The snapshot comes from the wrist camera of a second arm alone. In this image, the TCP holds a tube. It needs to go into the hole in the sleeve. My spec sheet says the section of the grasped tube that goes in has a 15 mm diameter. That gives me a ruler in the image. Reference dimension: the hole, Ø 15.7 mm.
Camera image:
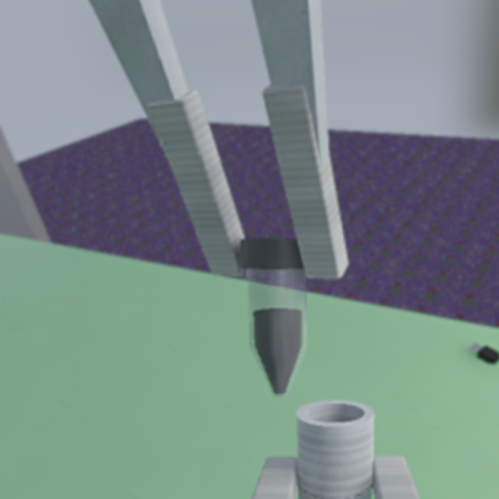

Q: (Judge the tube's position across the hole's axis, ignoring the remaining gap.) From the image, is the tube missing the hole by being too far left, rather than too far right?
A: Yes

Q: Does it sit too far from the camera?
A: Yes.

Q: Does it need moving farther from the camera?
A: No.
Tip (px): (279, 395)
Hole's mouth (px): (335, 412)
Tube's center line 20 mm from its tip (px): (277, 323)
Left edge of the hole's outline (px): (305, 413)
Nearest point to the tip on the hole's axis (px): (335, 402)
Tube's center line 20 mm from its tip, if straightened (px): (277, 323)
